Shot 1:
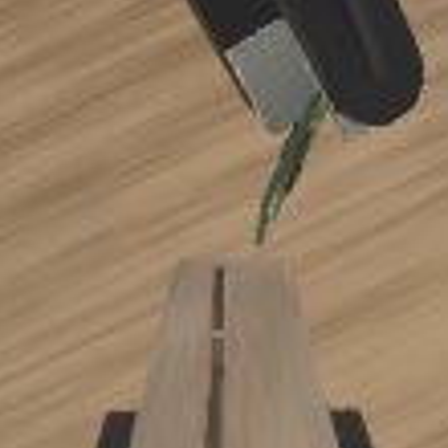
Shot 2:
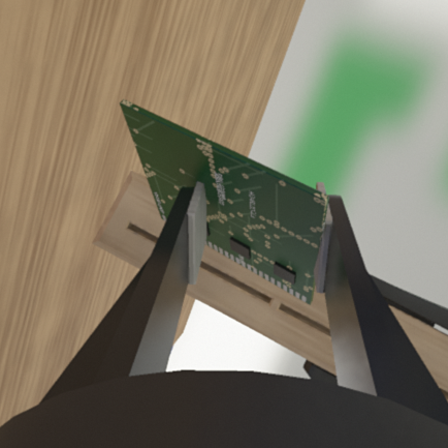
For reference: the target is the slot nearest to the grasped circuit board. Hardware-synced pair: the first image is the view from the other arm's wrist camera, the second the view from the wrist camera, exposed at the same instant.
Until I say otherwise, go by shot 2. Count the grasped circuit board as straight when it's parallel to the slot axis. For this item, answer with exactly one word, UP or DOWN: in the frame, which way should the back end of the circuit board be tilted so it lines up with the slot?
DOWN

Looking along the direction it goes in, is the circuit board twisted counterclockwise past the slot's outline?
No.

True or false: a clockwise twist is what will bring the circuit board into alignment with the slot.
False

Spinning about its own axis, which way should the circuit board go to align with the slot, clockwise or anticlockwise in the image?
It should go anticlockwise.

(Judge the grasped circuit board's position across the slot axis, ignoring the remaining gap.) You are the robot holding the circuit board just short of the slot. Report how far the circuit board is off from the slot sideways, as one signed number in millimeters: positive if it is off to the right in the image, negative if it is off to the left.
+11 mm

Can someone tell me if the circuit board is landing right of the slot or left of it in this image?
It's landing right of it.

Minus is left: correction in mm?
-11 mm

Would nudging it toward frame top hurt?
Yes

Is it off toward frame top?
Yes

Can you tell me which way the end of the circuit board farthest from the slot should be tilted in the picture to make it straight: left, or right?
Right

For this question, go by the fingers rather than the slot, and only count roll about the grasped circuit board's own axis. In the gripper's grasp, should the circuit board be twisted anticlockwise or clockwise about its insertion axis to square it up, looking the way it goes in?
Anticlockwise
